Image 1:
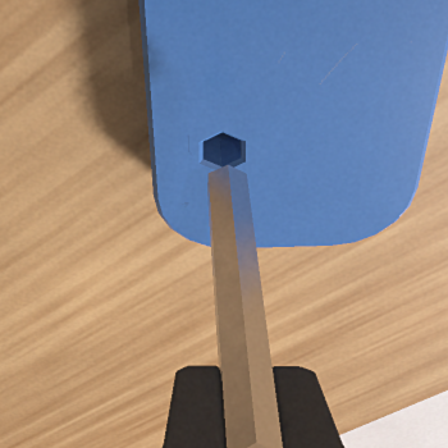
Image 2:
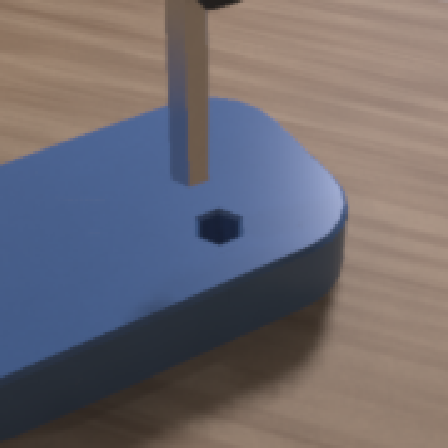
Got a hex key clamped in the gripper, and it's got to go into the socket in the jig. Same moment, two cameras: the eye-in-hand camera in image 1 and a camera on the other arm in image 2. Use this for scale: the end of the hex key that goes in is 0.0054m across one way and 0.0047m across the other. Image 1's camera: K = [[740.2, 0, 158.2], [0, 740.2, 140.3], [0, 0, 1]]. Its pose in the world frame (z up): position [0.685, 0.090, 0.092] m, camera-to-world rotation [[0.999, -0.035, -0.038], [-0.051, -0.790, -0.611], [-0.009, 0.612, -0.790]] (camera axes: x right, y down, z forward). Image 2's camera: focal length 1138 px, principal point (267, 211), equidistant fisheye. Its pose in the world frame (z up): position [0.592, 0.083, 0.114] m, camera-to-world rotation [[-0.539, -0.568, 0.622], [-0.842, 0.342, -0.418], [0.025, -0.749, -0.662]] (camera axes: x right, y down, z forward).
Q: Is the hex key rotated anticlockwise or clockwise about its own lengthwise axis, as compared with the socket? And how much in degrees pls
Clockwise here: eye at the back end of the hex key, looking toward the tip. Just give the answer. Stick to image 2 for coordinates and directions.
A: 3 degrees clockwise
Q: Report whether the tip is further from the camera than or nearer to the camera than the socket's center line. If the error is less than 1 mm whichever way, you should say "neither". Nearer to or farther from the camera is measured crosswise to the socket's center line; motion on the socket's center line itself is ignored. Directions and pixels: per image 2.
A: Nearer
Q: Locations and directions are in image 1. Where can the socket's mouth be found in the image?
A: (222, 152)
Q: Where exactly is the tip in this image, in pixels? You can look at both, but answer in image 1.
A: (226, 180)
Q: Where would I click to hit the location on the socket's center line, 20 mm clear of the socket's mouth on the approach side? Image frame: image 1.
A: (232, 258)
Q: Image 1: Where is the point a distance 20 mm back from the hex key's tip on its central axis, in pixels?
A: (238, 307)
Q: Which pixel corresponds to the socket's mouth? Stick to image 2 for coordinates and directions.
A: (219, 226)
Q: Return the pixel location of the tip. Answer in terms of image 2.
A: (190, 175)
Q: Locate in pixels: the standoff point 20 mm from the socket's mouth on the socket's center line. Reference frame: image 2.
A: (218, 105)
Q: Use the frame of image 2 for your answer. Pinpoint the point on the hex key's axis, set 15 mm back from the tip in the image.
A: (188, 77)
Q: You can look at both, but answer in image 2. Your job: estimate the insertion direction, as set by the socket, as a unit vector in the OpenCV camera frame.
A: [-0.02, 0.75, 0.66]
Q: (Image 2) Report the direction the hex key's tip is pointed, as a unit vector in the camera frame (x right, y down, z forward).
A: [-0.02, 0.75, 0.66]
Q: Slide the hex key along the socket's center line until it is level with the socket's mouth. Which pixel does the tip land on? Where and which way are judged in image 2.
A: (192, 238)
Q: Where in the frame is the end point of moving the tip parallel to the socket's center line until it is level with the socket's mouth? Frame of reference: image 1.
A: (221, 127)
